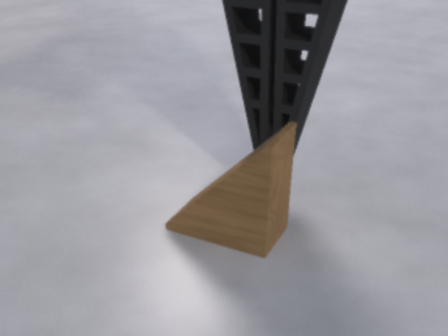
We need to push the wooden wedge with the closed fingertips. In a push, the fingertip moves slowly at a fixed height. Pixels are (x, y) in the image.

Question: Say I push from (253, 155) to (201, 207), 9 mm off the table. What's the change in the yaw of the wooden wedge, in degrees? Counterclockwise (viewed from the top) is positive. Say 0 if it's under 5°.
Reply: 47
